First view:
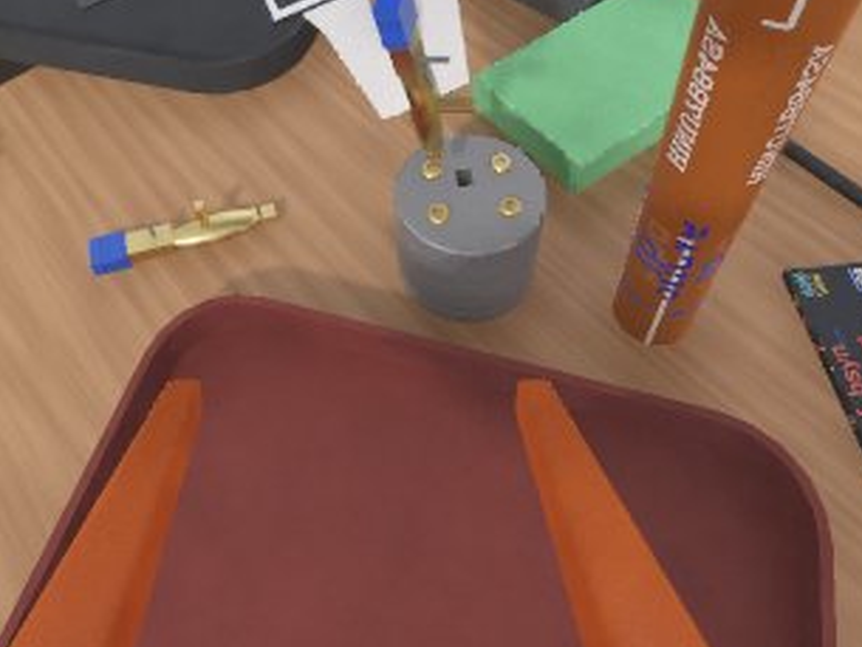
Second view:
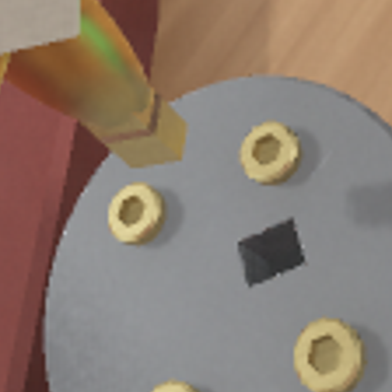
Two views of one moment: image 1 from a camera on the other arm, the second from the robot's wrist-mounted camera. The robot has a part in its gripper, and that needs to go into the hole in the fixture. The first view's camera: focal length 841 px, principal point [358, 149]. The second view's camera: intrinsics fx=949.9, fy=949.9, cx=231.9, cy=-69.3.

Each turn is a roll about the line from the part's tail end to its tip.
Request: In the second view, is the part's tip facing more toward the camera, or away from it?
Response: Away

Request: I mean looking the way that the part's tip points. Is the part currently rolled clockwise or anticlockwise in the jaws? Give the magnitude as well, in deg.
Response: 32° clockwise

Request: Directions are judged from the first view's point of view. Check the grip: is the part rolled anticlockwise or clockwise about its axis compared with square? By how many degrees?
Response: 32° clockwise

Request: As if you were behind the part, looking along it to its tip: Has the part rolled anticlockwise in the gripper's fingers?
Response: No
